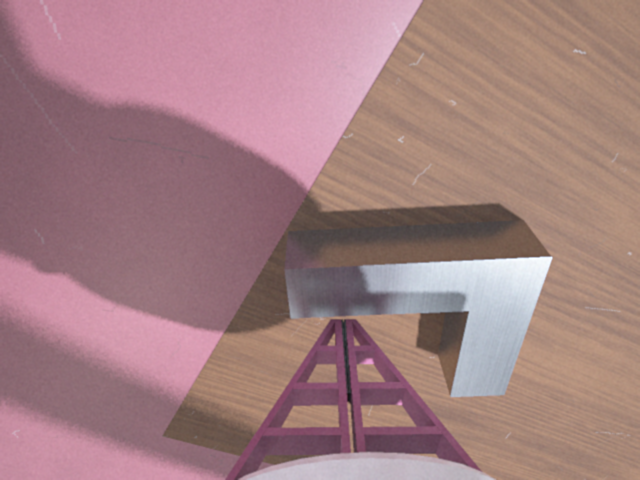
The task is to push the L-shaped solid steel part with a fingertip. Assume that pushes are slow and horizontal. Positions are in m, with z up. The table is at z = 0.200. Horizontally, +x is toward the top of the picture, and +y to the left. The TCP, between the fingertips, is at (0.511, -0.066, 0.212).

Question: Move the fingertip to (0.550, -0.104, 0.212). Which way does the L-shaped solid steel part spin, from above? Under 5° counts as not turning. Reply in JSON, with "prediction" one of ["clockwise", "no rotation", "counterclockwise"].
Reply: {"prediction": "clockwise"}

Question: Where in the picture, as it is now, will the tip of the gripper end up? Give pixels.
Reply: (463, 239)
